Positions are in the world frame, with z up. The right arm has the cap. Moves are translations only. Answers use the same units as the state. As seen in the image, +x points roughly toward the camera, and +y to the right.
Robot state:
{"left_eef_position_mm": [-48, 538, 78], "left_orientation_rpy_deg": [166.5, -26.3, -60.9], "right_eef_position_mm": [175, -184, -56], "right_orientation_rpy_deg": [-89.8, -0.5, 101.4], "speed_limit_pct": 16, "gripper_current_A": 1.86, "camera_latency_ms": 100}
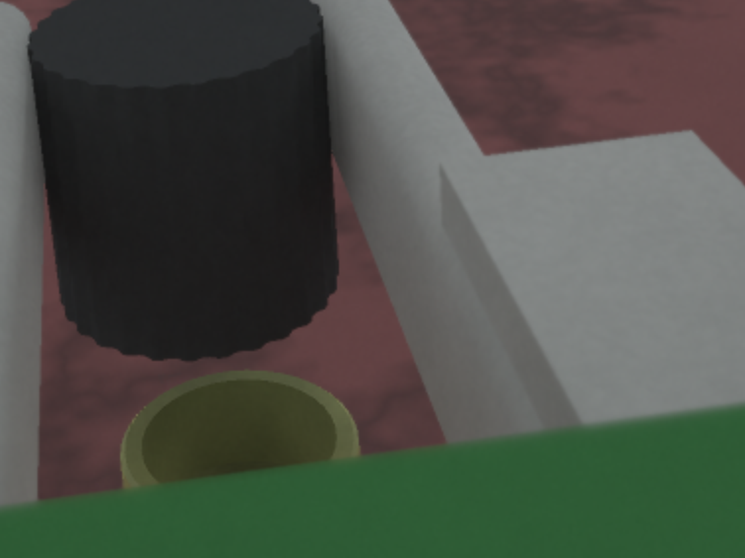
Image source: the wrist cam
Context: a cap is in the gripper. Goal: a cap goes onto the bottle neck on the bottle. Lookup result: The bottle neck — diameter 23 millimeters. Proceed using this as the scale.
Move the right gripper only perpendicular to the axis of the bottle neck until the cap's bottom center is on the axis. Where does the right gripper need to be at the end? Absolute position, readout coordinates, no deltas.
[186, -180, -56]

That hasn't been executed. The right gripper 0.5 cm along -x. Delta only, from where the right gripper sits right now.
[-5, 0, 0]
